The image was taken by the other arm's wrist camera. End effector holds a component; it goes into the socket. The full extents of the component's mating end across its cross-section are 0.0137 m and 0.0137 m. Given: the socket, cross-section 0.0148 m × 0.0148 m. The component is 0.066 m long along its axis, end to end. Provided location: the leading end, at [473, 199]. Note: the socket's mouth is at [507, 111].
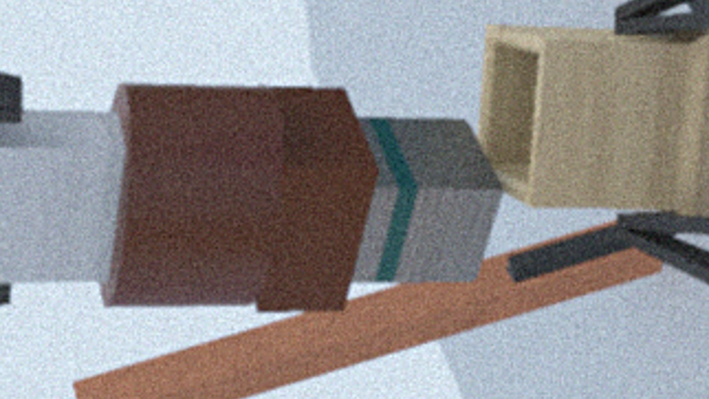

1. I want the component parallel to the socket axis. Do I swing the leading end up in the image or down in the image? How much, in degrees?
0°

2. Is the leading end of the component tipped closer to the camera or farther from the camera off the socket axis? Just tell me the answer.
Farther

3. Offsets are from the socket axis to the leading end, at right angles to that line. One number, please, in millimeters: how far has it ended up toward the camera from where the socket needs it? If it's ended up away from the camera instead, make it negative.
-4.8 mm

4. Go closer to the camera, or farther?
Closer.
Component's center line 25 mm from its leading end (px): [268, 198]

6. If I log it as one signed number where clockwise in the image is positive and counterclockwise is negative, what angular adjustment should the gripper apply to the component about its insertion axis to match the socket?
-27°
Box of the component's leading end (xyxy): [444, 122, 504, 278]
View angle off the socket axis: 69°
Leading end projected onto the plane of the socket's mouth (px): [490, 200]
